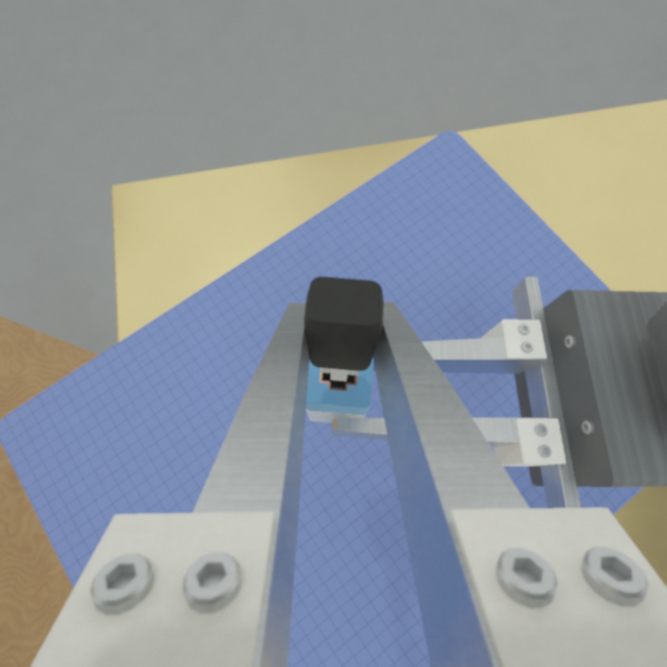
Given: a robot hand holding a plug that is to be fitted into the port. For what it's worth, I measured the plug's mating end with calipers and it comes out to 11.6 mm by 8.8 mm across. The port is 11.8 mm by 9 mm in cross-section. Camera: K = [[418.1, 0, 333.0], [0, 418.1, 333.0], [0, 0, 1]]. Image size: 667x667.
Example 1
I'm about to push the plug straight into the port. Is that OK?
Yes. It's lined up and straight, so slide it straight in.
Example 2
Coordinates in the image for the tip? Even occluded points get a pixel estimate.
(339, 364)
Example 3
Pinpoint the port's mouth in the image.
(339, 372)
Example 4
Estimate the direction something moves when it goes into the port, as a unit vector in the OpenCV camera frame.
[-0.01, 0.34, 0.94]
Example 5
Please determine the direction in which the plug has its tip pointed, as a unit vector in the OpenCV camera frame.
[-0.01, 0.34, 0.94]
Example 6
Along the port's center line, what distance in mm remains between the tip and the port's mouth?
Unclear from nearly end-on: roughly 4 to 19 mm. A side view would help.
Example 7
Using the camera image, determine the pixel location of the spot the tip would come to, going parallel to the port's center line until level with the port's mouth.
(339, 372)
